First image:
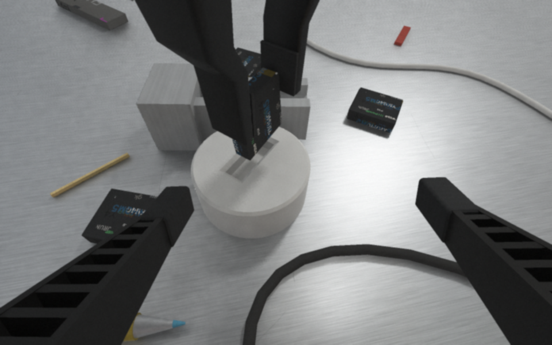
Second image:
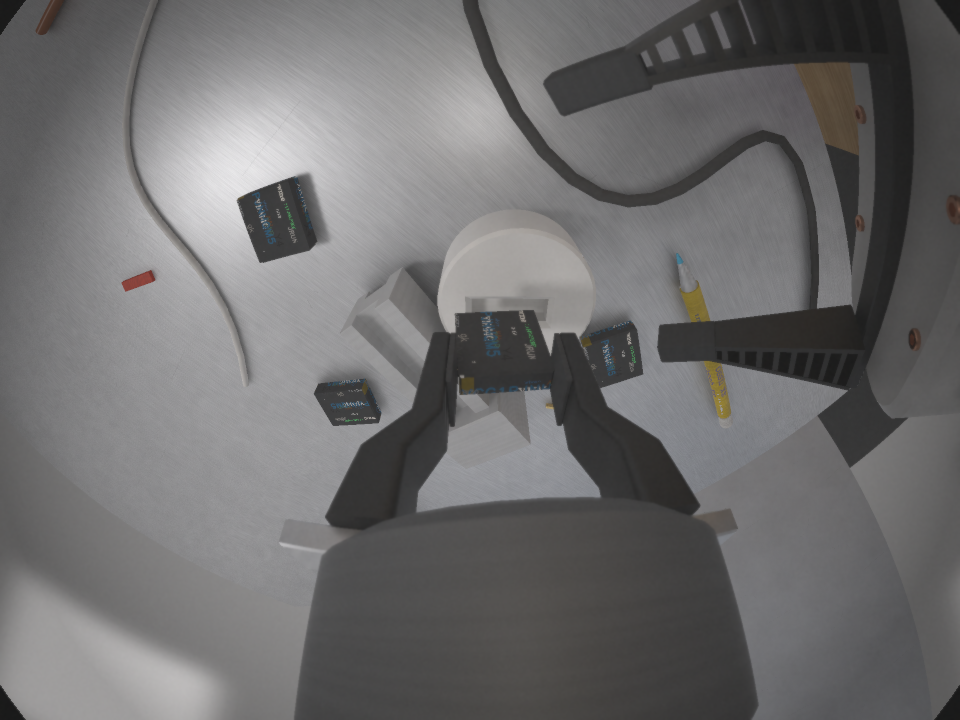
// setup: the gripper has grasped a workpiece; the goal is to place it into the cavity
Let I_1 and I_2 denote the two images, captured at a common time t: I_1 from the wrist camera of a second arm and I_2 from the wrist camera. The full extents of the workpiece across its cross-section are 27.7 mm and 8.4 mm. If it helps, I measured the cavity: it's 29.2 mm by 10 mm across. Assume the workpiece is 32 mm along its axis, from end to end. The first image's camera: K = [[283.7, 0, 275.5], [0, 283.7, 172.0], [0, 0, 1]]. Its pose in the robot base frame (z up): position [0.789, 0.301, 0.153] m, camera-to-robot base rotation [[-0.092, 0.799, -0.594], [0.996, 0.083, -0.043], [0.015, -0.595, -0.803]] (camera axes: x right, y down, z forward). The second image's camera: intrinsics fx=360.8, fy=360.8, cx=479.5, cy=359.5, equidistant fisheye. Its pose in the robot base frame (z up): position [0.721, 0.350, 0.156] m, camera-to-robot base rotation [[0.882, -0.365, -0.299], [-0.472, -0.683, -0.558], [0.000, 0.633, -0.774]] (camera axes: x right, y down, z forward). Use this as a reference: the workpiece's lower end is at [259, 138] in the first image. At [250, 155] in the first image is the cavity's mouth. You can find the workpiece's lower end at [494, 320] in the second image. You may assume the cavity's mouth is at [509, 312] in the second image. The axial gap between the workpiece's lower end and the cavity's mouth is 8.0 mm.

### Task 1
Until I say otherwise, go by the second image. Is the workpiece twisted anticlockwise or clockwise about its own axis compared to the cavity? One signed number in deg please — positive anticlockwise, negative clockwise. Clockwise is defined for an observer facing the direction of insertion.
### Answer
0
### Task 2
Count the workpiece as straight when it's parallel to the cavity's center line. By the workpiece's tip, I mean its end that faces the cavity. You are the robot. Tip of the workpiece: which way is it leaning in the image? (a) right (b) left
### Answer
b
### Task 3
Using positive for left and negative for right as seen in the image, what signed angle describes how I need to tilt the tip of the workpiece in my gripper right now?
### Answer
-5°
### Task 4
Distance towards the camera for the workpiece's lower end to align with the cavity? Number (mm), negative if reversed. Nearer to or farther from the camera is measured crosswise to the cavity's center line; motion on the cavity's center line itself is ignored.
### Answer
-2.5
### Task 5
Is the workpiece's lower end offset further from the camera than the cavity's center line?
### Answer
no
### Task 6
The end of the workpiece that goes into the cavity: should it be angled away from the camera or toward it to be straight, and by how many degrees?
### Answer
Away from the camera, 2°
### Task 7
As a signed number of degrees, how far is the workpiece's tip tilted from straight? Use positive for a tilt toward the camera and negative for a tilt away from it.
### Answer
+2°
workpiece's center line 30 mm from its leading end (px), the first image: [252, 91]
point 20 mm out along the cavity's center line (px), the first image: [248, 127]
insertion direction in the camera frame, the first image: [-0.02, 0.60, 0.80]
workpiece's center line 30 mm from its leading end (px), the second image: [506, 378]
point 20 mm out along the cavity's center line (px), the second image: [513, 344]
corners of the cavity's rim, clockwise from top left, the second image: [470, 301], [549, 301], [546, 324], [471, 323]
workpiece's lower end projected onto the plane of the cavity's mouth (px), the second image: [493, 308]
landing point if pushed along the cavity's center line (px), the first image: [260, 149]
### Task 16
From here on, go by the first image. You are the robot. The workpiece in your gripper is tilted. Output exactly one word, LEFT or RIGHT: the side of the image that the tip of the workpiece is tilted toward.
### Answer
RIGHT
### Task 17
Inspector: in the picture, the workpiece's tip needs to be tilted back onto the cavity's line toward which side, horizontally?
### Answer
Left
